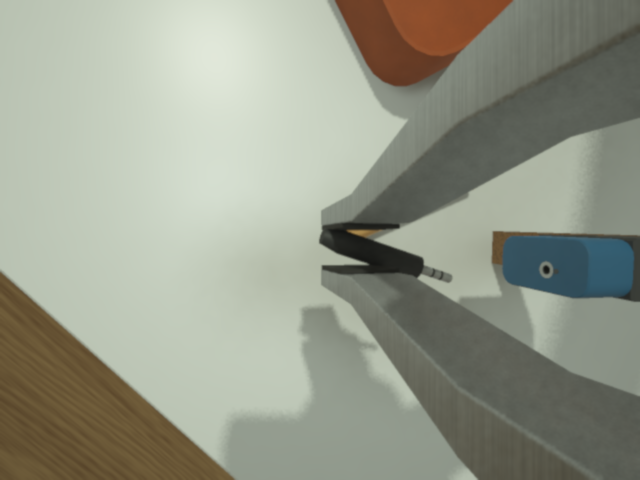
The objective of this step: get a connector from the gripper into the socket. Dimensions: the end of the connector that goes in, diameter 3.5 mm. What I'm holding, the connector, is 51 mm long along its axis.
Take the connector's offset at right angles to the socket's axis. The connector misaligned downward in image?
Yes
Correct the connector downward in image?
No
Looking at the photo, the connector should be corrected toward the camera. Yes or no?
No
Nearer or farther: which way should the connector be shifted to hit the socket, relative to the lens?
Farther
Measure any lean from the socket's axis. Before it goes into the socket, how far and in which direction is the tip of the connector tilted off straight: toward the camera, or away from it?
4° away from the camera
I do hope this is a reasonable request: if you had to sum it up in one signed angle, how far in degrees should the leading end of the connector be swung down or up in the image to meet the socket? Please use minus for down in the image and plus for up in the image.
+17°
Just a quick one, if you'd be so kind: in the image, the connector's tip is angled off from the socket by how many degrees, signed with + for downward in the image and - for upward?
+17°
